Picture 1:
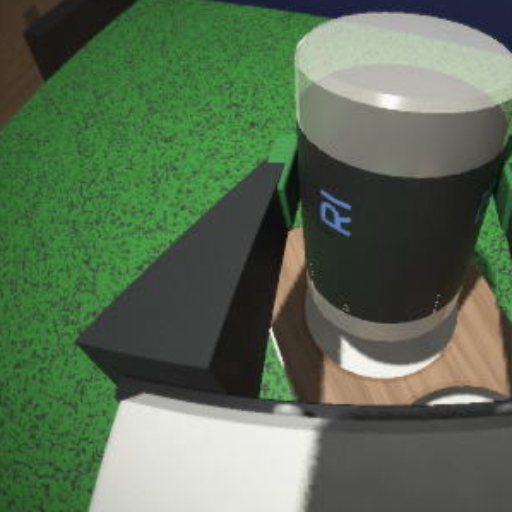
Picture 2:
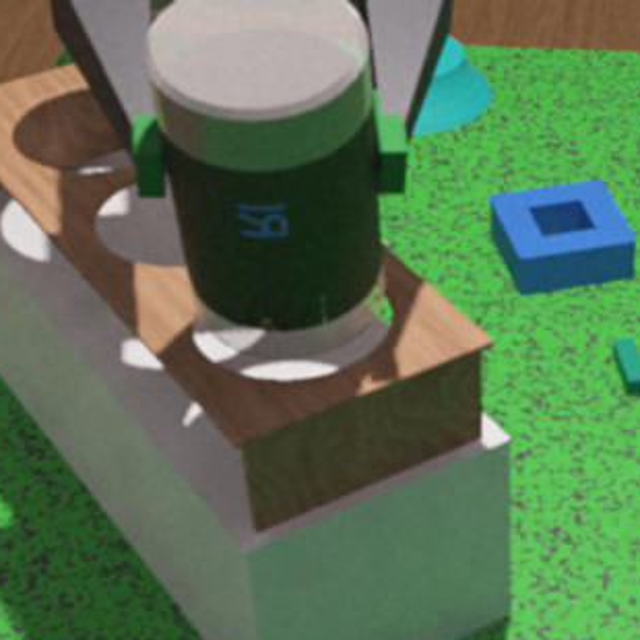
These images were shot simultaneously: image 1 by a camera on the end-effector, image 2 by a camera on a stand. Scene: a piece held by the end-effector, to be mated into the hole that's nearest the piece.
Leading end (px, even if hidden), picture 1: (384, 277)
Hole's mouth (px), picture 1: (382, 302)
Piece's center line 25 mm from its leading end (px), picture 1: (389, 233)
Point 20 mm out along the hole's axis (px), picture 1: (384, 281)
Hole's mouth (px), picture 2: (292, 315)
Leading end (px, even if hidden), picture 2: (289, 293)
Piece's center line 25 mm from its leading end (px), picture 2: (281, 232)
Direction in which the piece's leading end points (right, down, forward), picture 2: [-0.02, 0.56, 0.83]
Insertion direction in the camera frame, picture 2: [0.00, 0.71, 0.71]
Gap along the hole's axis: 12.1 mm
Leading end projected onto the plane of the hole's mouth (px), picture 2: (293, 325)
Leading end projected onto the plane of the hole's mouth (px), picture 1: (382, 290)
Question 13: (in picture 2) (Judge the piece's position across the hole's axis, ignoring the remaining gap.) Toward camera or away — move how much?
5.4 mm away from the camera.
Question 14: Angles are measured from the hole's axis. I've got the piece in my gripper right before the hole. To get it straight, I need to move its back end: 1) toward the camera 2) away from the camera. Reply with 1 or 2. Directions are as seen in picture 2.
2
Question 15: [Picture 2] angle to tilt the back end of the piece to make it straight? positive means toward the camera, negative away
-11°
